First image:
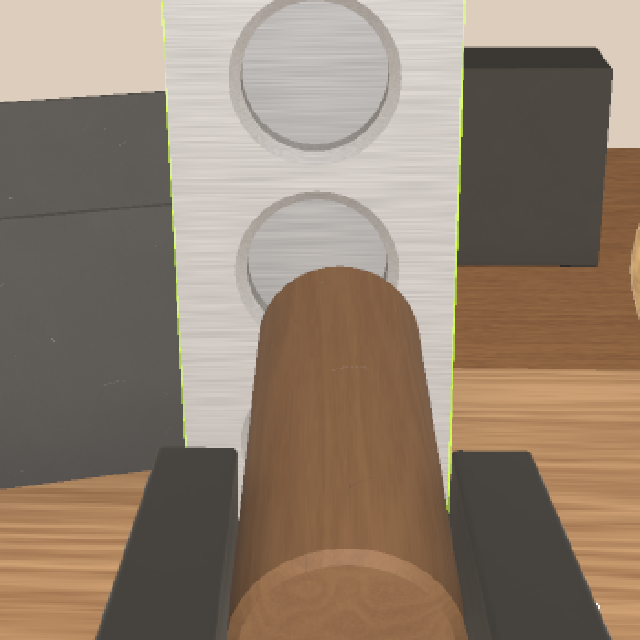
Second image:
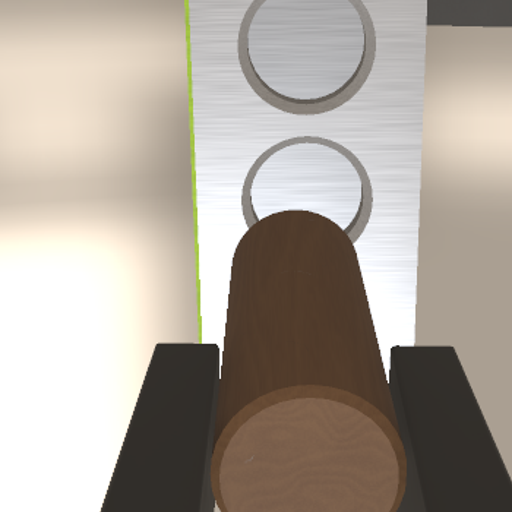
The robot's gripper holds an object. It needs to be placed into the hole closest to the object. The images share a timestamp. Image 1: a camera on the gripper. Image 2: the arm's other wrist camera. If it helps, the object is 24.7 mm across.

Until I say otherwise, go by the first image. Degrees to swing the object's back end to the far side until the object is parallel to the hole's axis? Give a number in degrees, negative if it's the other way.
-2
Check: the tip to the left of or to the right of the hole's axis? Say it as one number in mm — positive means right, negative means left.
3.4
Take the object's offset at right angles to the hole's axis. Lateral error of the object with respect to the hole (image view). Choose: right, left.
Right
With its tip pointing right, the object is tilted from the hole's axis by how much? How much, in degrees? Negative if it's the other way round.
0
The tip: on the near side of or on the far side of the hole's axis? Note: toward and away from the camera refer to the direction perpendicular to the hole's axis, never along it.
Near side
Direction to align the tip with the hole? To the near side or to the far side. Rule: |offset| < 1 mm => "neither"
Far side
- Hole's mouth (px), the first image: [316, 271]
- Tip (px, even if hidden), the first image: [338, 339]
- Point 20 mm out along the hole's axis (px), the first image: [317, 309]
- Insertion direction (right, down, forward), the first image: [0.01, -0.41, 0.91]
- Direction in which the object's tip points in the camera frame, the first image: [0.02, -0.43, 0.90]
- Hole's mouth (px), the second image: [307, 200]
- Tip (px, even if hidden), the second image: [294, 269]
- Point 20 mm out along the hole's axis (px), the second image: [309, 228]
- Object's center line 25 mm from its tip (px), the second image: [298, 315]
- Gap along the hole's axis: 39.7 mm
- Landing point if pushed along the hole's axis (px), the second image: [292, 210]
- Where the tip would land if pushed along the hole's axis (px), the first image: [335, 260]
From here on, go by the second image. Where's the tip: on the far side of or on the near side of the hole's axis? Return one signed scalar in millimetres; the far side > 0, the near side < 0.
1.9
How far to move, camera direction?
1.9 mm toward the camera.
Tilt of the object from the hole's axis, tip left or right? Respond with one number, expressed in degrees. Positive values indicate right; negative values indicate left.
0
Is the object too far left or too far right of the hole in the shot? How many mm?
Left, 3.5 mm
